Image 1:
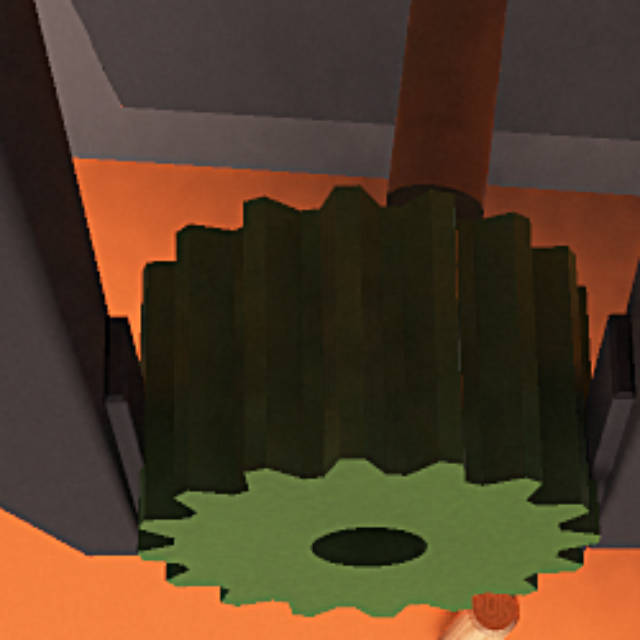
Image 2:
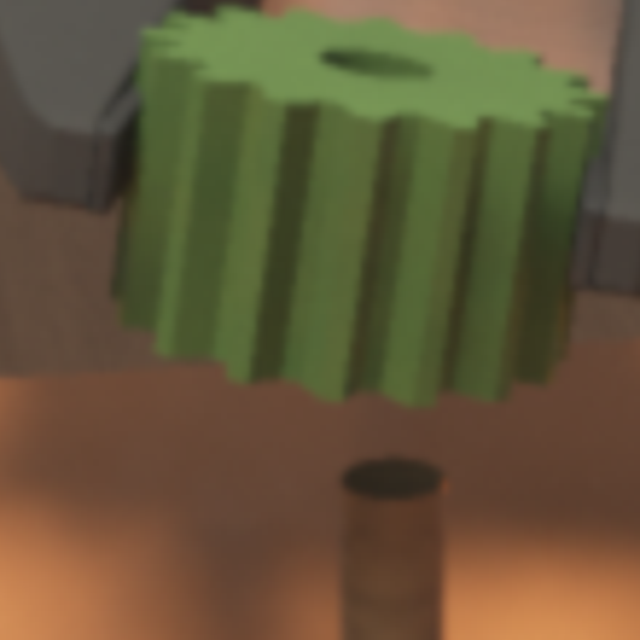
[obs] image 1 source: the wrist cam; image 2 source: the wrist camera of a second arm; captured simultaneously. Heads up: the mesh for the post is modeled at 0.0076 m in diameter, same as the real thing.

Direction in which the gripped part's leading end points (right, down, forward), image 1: [-0.04, -0.96, 0.27]
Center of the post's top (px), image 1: (434, 207)
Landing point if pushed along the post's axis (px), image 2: (339, 454)
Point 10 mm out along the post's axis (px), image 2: (393, 346)
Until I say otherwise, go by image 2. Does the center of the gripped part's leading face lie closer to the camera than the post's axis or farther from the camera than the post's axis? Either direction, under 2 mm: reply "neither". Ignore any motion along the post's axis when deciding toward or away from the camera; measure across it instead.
Farther
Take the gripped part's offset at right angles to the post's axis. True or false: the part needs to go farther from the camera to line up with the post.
False
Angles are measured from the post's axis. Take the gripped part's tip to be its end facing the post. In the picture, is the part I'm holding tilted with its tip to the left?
Yes
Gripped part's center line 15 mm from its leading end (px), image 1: (368, 490)
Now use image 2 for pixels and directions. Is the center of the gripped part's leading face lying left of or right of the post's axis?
Left
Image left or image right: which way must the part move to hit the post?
Image right
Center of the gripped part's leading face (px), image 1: (364, 299)
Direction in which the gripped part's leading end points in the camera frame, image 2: [-0.15, 0.96, 0.23]
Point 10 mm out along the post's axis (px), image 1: (420, 329)
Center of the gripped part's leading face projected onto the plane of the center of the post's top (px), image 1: (379, 177)
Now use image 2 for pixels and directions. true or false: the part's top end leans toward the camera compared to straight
false
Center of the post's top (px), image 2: (393, 478)
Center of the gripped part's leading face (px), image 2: (338, 326)
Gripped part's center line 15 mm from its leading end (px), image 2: (367, 124)
